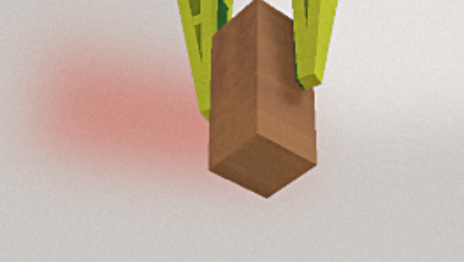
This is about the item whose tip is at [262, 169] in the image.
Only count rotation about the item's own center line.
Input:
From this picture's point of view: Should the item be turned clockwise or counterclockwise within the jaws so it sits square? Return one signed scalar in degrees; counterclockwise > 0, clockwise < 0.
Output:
-22
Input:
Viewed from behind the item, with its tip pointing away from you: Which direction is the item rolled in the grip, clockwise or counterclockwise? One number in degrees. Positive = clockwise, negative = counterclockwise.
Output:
22
